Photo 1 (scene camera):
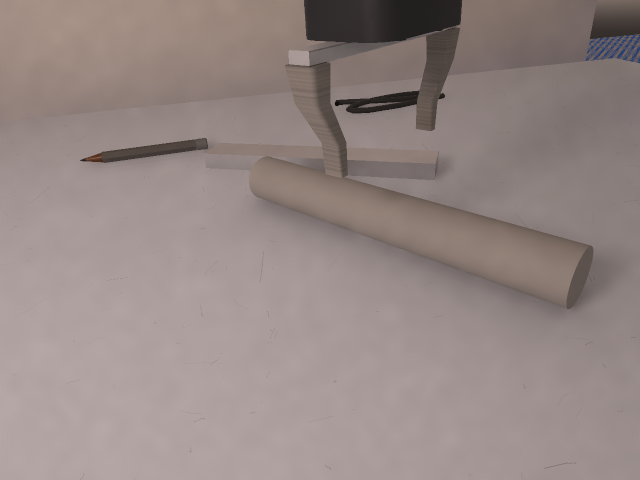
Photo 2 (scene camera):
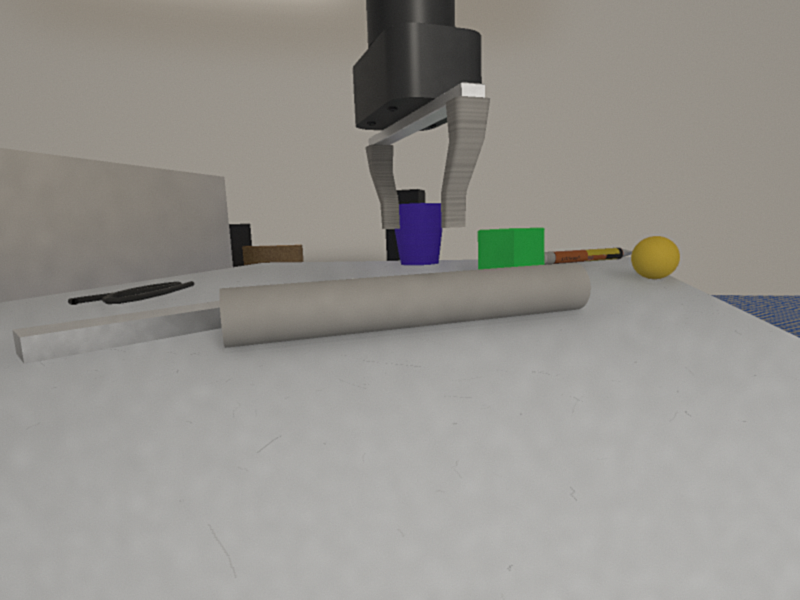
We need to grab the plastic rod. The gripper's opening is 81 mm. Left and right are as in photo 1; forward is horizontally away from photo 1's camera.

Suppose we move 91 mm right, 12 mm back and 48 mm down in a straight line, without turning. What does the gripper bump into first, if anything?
The plastic rod
